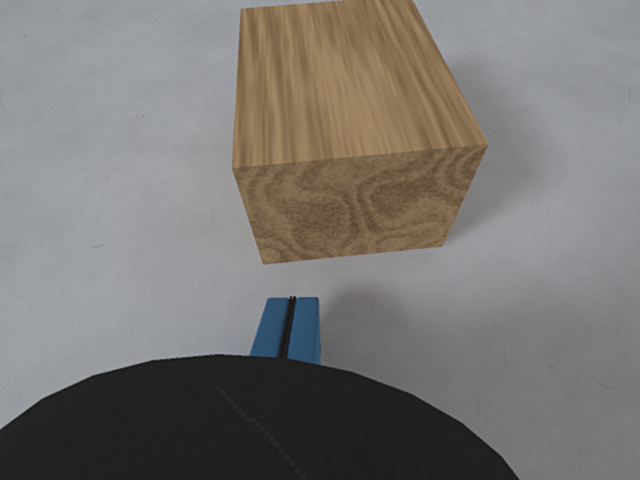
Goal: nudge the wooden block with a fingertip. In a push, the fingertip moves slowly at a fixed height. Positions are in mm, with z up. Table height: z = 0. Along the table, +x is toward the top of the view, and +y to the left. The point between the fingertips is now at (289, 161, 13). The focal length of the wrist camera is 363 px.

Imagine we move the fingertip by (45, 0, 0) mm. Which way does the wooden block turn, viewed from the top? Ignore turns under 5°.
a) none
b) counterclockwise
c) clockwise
c

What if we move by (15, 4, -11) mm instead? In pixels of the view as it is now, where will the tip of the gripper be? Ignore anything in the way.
(287, 290)
